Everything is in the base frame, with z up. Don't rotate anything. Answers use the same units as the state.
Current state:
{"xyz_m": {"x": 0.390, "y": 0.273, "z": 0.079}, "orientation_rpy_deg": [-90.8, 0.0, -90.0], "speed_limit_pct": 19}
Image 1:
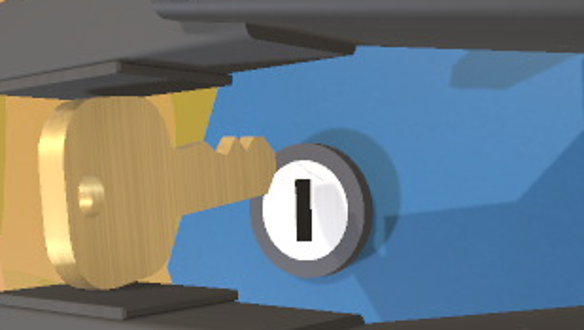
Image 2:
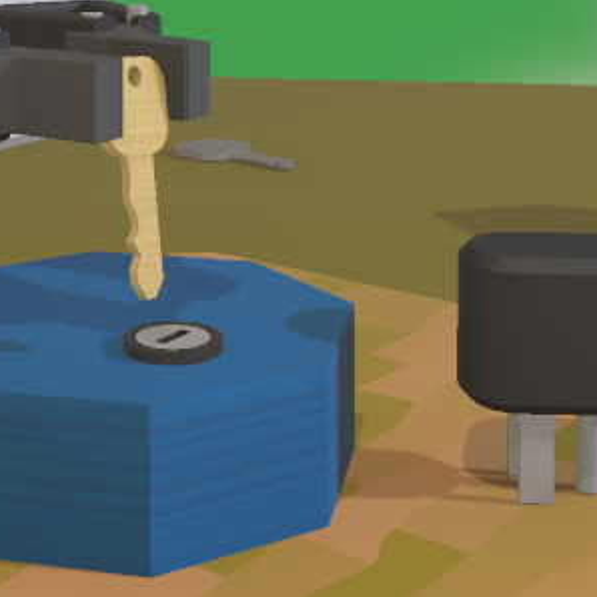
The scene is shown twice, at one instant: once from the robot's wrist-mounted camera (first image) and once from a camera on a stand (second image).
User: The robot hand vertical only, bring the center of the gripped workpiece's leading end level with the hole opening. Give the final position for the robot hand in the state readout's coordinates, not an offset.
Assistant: {"x": 0.390, "y": 0.273, "z": 0.070}

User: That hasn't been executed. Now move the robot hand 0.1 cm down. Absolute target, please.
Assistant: {"x": 0.390, "y": 0.273, "z": 0.078}
